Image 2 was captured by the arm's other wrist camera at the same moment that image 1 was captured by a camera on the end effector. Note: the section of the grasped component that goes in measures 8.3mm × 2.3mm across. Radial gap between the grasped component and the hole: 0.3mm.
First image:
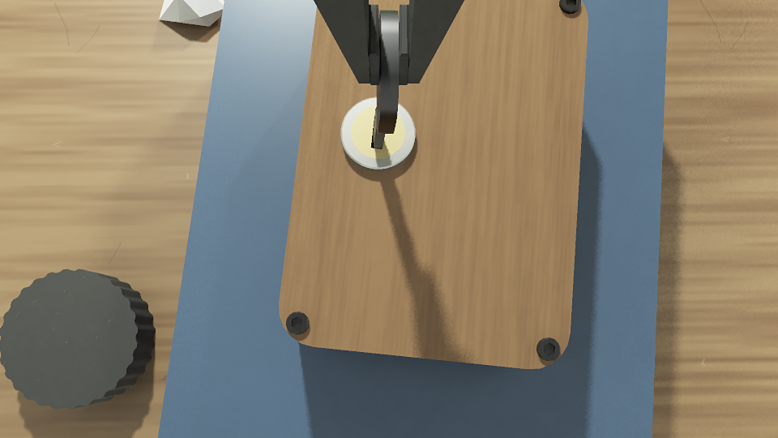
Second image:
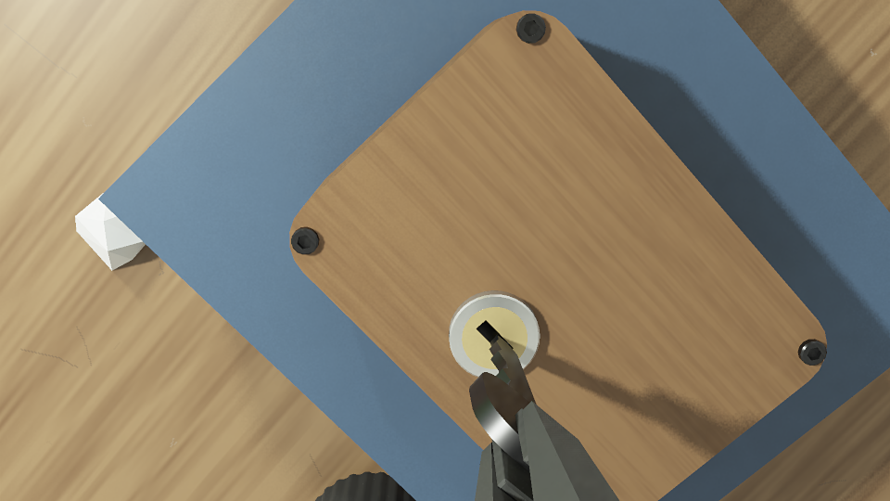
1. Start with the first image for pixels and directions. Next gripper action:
Swing the grasped component's tail end 2 deg to the left, pivoting on its tip. Roll it 6 deg clockwise, as seen from its tail end. Move the grasped component 1.0 mm away from the viewer. Then slide it straight in.
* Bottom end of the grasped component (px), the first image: (377, 135)
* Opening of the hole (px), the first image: (378, 132)
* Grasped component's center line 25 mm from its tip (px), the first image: (382, 105)
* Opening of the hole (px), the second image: (494, 338)
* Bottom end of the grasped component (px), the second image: (497, 341)
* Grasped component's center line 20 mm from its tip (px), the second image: (509, 376)
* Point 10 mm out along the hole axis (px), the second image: (498, 355)
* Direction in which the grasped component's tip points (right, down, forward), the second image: [-0.05, -0.22, 0.97]
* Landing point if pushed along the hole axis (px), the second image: (497, 341)
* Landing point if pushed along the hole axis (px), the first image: (377, 135)
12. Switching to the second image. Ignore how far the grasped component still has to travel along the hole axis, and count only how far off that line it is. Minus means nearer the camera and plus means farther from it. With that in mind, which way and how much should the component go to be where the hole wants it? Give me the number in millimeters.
-0.9 mm
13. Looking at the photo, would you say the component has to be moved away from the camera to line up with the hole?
No
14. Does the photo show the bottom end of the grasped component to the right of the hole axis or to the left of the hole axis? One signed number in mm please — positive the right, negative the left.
0.5
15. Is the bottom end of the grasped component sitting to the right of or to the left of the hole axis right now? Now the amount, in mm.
Right, 0.5 mm
